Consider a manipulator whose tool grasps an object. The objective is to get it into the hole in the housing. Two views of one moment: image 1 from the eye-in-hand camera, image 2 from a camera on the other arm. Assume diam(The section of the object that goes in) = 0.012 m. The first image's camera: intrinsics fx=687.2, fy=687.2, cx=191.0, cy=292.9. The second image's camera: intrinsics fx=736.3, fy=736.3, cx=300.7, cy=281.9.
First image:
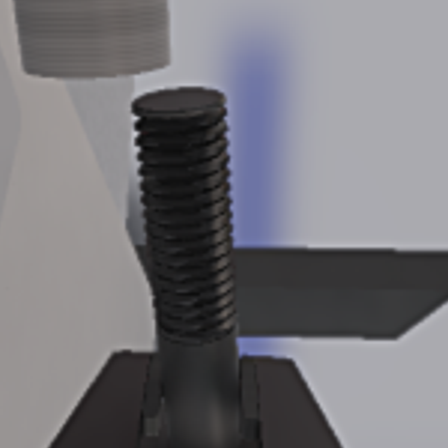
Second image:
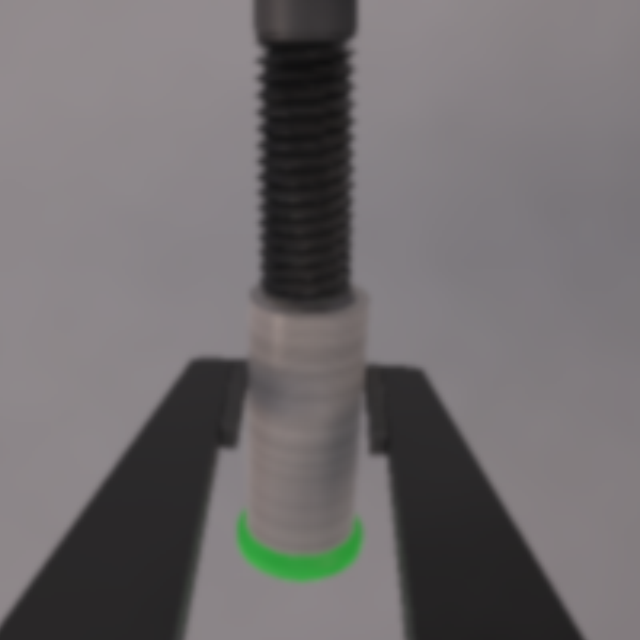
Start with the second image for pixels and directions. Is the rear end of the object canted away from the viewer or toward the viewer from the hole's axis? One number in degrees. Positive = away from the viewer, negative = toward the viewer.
-2
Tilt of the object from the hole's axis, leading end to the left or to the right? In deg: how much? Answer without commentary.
2° right
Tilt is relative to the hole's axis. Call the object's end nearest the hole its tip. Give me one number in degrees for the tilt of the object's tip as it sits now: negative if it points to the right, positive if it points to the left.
-2°
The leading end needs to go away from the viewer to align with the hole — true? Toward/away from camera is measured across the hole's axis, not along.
Yes
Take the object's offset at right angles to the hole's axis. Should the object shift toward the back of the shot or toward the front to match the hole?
Toward the back
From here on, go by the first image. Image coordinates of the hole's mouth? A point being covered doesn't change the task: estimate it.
(97, 64)
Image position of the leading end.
(178, 97)
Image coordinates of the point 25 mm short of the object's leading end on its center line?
(192, 281)
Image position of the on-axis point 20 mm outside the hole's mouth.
(111, 225)
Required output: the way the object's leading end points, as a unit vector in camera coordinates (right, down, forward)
[-0.07, -0.87, -0.49]
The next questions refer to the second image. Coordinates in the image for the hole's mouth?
(309, 295)
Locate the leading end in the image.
(305, 290)
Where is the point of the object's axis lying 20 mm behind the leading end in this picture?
(305, 133)
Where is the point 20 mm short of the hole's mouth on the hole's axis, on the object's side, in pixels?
(315, 154)
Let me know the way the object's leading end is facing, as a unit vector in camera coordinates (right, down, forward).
[0.00, 0.93, 0.38]
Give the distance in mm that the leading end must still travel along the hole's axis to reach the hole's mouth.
4.1 mm
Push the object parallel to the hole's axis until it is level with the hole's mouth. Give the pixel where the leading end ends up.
(304, 320)
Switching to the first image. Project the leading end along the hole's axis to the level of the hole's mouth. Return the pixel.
(176, 61)
